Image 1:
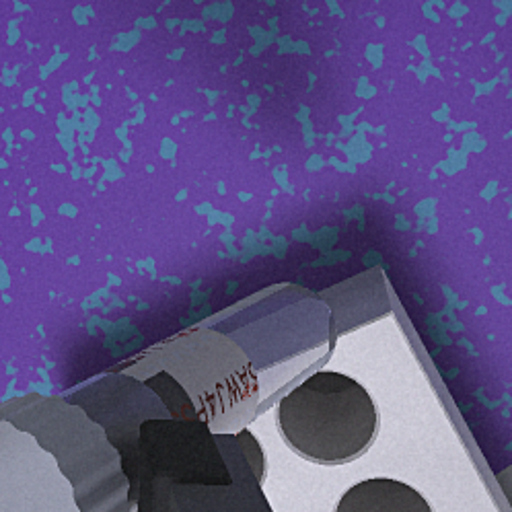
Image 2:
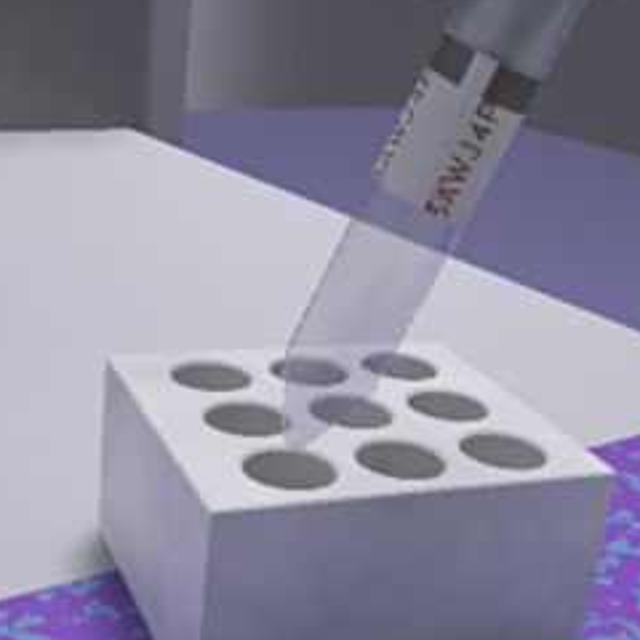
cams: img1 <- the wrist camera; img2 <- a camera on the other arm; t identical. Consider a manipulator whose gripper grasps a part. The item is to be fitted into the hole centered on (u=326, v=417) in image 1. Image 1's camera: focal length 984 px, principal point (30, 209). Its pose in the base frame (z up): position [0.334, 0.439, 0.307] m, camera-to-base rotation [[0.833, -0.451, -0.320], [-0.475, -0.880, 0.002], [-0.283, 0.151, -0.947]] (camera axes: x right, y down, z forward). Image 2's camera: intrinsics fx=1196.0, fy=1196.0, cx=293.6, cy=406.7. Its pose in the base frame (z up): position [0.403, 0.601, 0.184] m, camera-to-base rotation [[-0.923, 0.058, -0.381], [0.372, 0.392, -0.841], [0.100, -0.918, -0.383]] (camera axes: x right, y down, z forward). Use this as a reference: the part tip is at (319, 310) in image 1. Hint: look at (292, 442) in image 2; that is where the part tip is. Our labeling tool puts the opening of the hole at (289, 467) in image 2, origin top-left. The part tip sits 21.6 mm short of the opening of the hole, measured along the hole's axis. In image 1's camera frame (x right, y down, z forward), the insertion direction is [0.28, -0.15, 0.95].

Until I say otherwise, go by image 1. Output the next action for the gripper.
Swing the part's rear end 19° right, pivoting on its tip. Move the part 1.7 mm right and 33.1 mm away from the camera. Then guide it straight in.
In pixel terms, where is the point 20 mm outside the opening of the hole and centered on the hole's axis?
(326, 447)
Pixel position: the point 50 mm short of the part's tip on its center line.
(226, 369)
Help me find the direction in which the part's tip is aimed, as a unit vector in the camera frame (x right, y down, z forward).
[0.58, -0.14, 0.80]
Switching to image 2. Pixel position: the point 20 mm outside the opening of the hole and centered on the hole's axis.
(297, 392)
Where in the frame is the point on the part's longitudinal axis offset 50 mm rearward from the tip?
(398, 238)
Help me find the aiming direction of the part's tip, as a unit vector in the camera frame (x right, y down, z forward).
[-0.42, 0.82, 0.38]
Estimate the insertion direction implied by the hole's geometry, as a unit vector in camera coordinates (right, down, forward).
[-0.10, 0.92, 0.38]
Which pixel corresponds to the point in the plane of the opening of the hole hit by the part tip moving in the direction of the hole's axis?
(283, 531)
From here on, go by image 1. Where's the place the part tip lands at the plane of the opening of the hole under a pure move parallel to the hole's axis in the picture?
(319, 289)
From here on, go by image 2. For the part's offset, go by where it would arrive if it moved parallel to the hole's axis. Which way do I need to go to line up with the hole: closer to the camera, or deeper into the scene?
Deeper into the scene.
